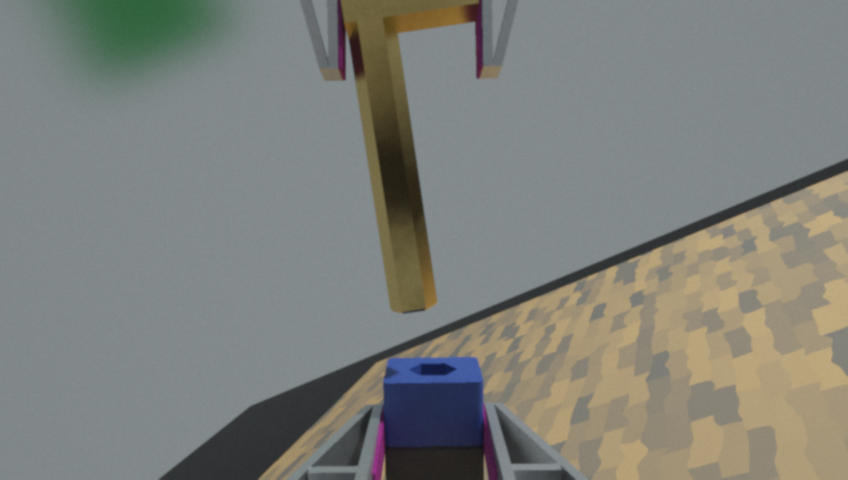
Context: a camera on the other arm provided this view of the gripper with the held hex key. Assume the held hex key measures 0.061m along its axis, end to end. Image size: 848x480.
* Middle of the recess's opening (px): (432, 369)
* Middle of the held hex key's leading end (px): (414, 308)
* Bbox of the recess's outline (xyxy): [409, 363, 456, 375]
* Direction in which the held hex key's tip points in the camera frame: [0.15, 0.98, 0.10]
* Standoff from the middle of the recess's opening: 12.4 mm
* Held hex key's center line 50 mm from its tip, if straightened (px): (409, 44)
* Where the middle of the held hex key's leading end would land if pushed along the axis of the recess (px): (415, 371)

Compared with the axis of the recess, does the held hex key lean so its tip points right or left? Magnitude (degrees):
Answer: Right, 7 deg

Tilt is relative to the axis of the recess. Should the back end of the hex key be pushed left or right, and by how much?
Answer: Right, 7°

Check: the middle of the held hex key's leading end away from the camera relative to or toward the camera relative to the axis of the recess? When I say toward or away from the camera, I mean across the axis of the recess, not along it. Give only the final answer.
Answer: Toward

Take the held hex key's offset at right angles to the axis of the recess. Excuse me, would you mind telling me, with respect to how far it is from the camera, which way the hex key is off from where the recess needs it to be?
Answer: Too near the camera

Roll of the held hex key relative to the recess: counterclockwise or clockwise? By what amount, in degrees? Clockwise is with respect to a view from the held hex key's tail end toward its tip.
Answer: Counterclockwise, 1 deg
